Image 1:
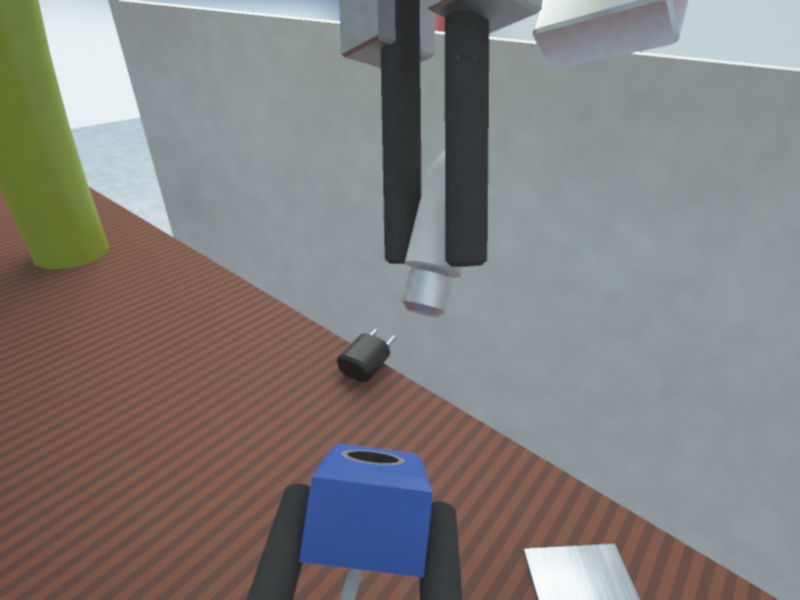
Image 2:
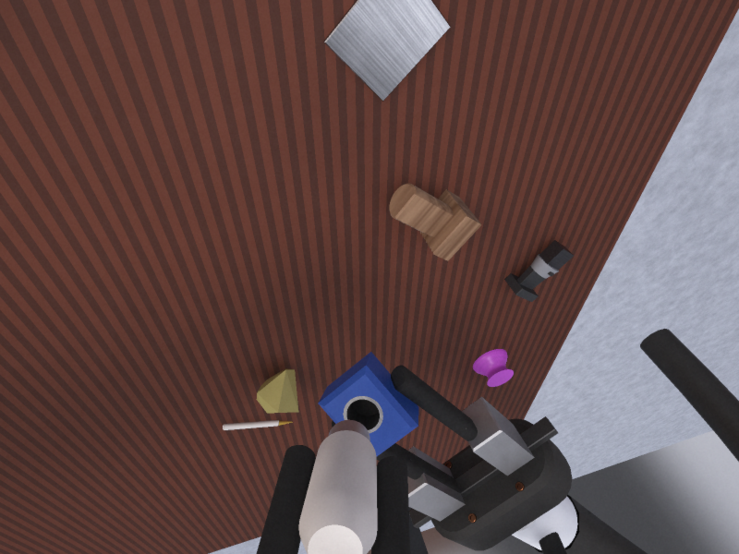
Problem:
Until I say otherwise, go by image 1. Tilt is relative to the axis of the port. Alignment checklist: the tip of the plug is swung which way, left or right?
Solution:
left
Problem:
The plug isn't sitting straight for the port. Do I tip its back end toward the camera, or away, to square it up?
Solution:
Away
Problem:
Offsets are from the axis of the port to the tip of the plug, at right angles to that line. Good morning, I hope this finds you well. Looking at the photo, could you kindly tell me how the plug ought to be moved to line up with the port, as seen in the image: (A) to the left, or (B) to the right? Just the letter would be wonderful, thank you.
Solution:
A
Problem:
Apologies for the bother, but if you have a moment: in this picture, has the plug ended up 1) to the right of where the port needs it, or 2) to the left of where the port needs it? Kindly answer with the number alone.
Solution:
1
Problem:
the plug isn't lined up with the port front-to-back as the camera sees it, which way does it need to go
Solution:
forward, toward the camera
